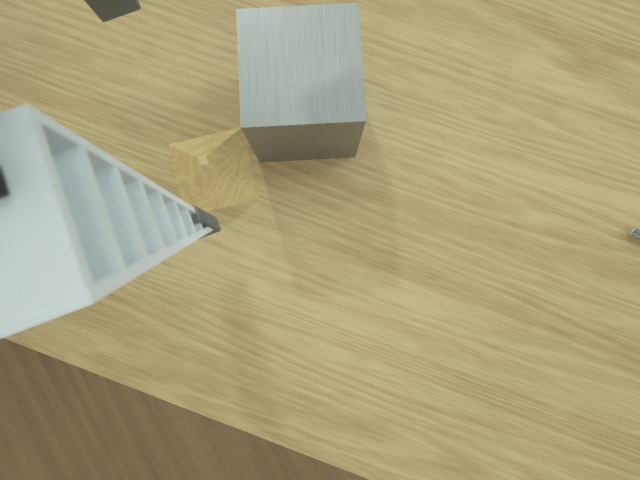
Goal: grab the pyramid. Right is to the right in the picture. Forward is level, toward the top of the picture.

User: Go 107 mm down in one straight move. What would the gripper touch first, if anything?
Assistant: The table
